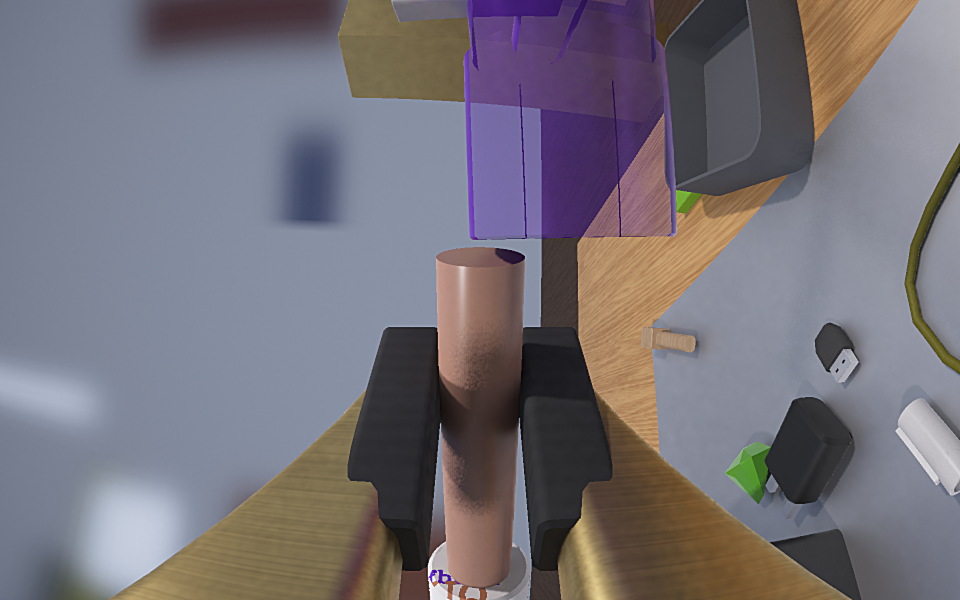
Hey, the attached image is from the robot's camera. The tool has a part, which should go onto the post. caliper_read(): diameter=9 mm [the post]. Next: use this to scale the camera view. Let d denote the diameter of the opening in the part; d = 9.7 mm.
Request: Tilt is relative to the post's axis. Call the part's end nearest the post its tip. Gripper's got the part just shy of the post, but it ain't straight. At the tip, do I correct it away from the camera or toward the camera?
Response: Away
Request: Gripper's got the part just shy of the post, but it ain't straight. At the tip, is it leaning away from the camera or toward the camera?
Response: Toward
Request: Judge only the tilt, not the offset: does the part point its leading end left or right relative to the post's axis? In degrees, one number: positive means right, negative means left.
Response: 3
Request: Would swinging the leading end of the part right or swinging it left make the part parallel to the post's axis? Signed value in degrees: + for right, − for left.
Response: -3
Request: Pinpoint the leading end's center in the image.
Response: [573, 237]
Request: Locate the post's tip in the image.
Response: [480, 256]
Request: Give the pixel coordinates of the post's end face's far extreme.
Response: [484, 247]
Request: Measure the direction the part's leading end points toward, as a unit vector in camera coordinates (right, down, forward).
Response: [0.03, 0.99, 0.12]
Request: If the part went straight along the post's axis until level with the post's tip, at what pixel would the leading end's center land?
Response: [572, 257]
